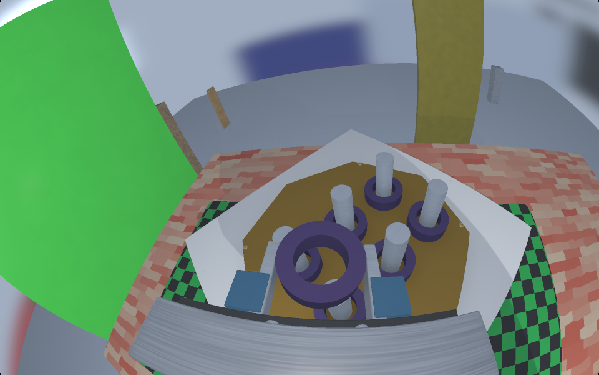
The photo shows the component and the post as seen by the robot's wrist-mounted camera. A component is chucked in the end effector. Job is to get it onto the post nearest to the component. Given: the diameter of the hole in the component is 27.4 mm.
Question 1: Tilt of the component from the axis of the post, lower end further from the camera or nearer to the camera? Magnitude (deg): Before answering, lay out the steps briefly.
Lower end at (320, 268)
10 mm back along its center line: (320, 261)
If it were straight, that would be at (317, 261)
The difference has a component of 1.4 px nearer to the camera
At about 1.73 px/mm, that's 1.4 / 1.73 = 0.8 mm
Its top leans asin(0.8 / 10) = 5° that way, so its lower end points further from the camera
Answer: 5° further
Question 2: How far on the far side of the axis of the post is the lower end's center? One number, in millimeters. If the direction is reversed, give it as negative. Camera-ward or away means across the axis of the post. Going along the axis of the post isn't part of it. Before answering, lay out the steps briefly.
Lower end at (320, 268), post at (335, 292)
Gap along the axis ≈ 30.9 mm
Pushed straight on, it lands at (327, 286)
Its miss has a component of 7.6 px further from the camera
Scale that way ≈ 1.39 px/mm
Offset = 7.6 / 1.39 = 5.5 mm
Answer: +5.5
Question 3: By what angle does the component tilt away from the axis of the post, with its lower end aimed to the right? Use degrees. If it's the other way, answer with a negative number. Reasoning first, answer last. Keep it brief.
Lower end at (320, 268)
10 mm back along its center line: (320, 261)
If it were straight, that would be at (317, 261)
The difference has a component of 3.1 px to the right
At about 1.99 px/mm, that's 3.1 / 1.99 = 1.6 mm
Its top leans asin(1.6 / 10) = 9° that way, so its lower end points to the left
Answer: -9
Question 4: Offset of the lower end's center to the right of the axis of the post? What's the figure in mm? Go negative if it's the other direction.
-3.3
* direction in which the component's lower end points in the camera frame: [0.06, 0.69, 0.72]
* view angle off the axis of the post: 18°
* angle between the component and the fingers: 74°
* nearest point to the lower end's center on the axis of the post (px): (329, 275)
